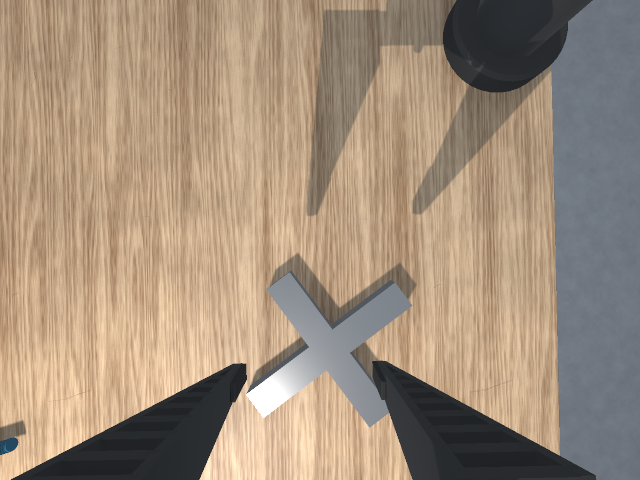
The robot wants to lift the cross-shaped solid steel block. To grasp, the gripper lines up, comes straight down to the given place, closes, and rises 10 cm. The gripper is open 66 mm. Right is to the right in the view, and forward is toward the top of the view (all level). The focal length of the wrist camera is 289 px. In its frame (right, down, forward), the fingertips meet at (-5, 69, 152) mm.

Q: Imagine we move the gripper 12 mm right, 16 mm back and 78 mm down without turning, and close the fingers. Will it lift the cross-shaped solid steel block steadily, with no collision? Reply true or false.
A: true

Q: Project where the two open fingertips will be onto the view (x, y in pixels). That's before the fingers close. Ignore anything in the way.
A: (285, 347) and (368, 345)

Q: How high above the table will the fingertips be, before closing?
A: 8 mm

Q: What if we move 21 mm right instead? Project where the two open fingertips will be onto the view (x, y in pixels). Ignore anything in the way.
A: (287, 370) and (412, 368)

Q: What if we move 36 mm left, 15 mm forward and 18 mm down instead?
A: (193, 332) and (305, 330)

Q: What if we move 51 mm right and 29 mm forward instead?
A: (343, 316) and (468, 314)

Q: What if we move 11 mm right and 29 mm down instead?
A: (275, 350) and (380, 348)

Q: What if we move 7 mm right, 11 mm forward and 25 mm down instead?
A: (267, 335) and (375, 333)

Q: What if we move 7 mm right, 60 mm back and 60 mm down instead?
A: (276, 416) and (366, 414)

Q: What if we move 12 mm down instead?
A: (252, 361) and (368, 359)
